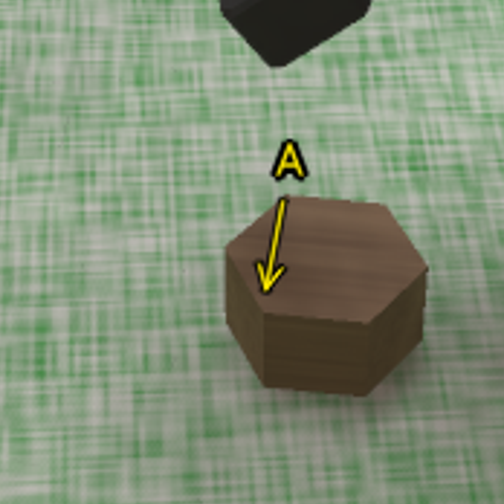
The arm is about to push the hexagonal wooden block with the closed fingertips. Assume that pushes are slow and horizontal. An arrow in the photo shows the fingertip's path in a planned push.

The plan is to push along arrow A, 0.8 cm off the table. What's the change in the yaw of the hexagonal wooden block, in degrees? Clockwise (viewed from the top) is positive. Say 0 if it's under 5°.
-31
